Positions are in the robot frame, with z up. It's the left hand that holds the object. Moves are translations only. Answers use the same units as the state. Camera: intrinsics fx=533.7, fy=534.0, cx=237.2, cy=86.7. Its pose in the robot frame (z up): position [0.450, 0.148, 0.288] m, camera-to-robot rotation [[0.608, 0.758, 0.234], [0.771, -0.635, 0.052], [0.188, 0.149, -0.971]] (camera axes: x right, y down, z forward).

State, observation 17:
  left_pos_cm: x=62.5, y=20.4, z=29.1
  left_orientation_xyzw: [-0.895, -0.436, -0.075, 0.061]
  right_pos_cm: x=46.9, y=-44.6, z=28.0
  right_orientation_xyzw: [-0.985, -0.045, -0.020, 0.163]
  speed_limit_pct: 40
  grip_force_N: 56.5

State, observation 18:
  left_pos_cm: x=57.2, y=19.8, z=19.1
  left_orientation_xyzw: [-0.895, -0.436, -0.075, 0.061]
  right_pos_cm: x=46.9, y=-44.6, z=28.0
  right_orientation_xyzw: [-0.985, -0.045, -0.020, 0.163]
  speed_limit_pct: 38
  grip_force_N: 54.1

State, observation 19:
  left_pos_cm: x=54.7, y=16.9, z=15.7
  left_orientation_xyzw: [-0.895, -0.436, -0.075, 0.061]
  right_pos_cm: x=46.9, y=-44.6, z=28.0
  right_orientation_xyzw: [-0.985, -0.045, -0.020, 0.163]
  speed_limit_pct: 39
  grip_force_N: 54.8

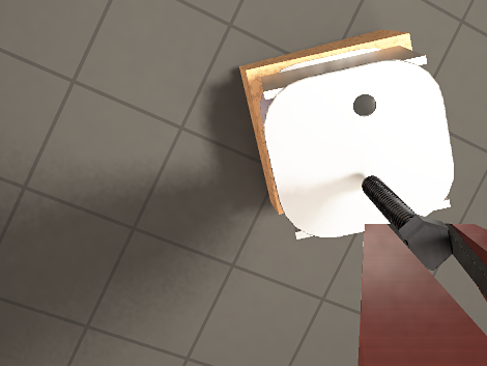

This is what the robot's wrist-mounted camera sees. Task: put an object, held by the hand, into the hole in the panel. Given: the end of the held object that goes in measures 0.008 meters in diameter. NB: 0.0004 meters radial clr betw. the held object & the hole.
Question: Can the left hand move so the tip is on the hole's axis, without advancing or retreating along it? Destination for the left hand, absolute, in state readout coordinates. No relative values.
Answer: x=52.3, y=18.5, z=15.8
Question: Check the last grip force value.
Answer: 54.8 N
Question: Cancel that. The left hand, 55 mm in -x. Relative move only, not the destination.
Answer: x=-5.5, y=0.0, z=0.0
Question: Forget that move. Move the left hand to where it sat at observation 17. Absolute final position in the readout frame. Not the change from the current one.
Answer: x=62.5, y=20.4, z=29.1
